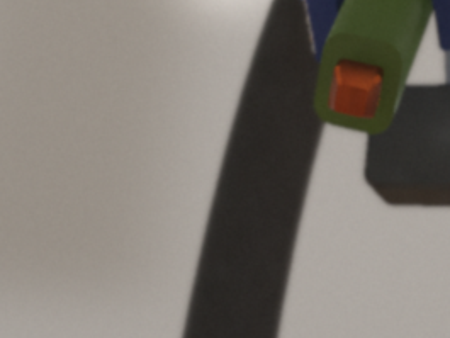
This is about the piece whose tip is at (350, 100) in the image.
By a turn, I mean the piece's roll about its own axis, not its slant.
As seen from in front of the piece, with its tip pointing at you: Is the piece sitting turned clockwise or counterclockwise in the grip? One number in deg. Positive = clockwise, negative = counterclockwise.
19
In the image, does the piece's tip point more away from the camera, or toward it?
Toward
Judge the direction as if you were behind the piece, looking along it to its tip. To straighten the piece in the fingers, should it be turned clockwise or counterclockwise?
Clockwise
